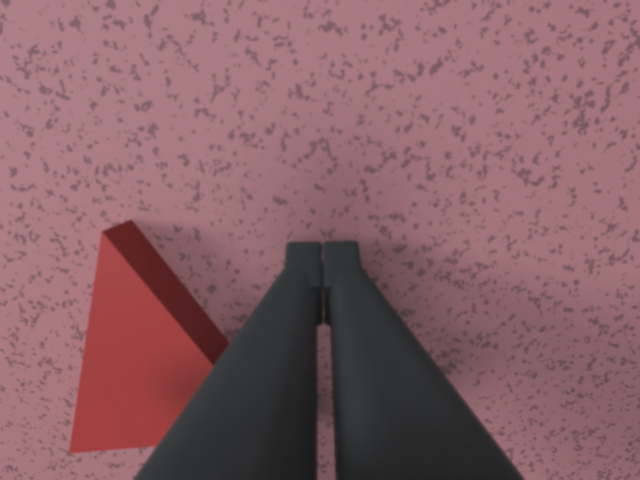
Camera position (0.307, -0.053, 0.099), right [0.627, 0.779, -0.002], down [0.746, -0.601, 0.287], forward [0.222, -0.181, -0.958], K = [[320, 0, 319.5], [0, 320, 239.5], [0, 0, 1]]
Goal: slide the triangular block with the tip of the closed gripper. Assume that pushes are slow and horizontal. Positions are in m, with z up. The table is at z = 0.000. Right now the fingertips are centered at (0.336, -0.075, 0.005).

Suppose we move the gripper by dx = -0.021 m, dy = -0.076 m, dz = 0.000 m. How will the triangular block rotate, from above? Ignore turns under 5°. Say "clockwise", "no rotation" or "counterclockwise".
counterclockwise

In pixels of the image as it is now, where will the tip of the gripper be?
(113, 348)

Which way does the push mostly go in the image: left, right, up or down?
left

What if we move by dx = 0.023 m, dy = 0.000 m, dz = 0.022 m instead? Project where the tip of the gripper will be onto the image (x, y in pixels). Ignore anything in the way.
(377, 356)

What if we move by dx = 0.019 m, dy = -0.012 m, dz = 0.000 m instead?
(329, 324)

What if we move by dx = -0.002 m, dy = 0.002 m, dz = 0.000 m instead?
(323, 253)
